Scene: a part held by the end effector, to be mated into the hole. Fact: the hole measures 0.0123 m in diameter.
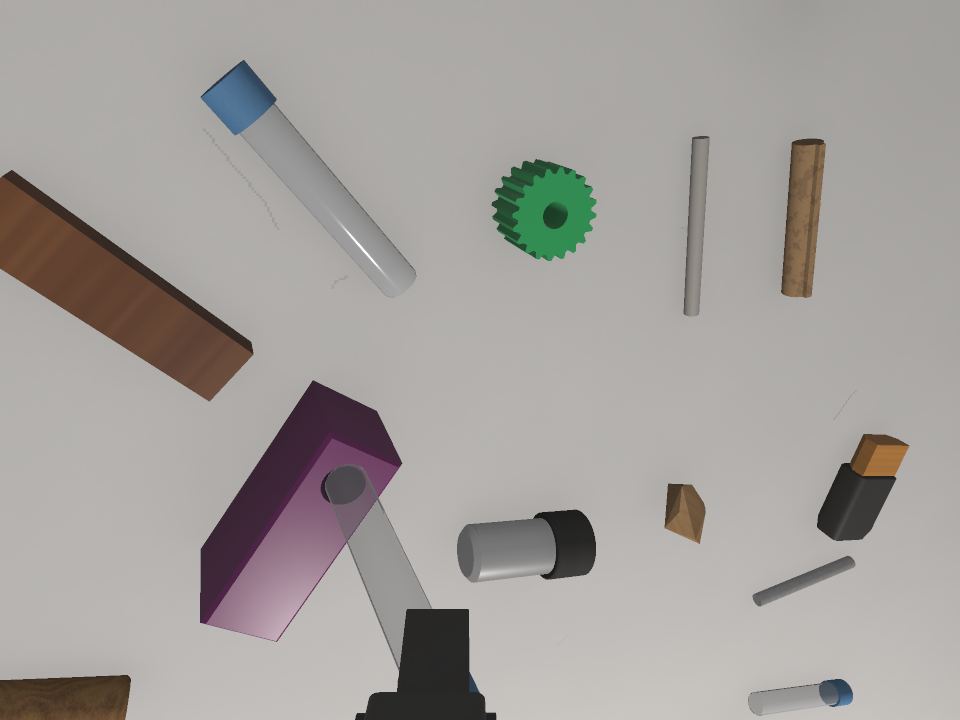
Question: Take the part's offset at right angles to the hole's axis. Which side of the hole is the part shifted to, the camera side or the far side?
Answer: The camera side, 4.7 mm.

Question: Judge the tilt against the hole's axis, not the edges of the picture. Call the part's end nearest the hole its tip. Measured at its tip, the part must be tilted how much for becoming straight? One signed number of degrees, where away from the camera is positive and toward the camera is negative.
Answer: +10°

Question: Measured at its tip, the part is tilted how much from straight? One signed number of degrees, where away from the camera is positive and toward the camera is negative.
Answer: -10°
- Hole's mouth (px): [343, 485]
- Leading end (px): [345, 479]
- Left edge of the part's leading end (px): [326, 486]
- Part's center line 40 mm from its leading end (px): [397, 597]
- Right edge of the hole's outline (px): [365, 477]
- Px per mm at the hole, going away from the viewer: 3.0
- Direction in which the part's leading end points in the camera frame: [-0.43, -0.52, 0.74]
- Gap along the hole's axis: 0.0040 m
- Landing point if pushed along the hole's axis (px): [342, 470]
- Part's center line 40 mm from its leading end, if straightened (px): [379, 581]
